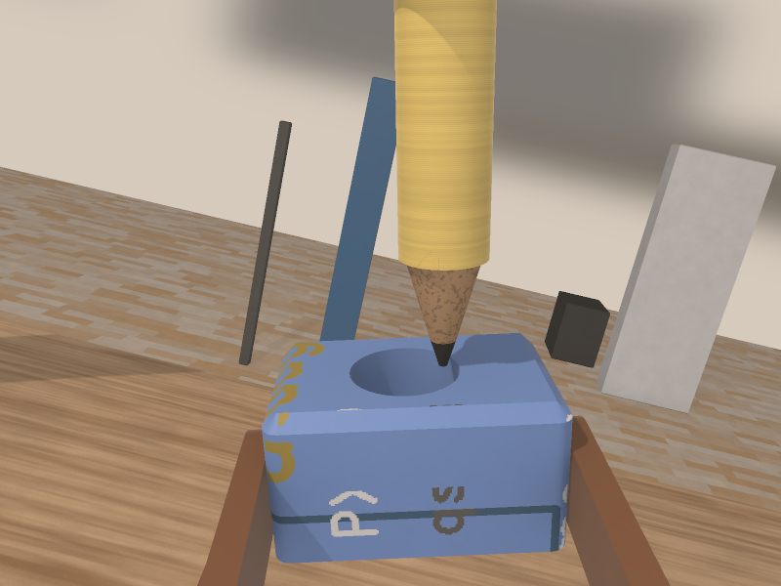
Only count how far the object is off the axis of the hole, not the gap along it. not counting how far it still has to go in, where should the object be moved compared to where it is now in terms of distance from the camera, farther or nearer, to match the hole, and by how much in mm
nearer, 1.5 mm
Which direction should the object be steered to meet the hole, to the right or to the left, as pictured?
It should be steered to the left.
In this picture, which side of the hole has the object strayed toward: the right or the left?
It has strayed toward the right.
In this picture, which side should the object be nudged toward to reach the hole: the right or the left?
It should be nudged toward the left.
